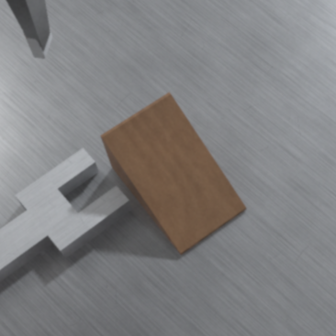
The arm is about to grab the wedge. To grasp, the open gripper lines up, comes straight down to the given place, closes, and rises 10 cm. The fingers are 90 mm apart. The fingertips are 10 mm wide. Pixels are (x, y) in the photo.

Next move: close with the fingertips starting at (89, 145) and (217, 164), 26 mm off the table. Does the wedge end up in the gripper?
No.
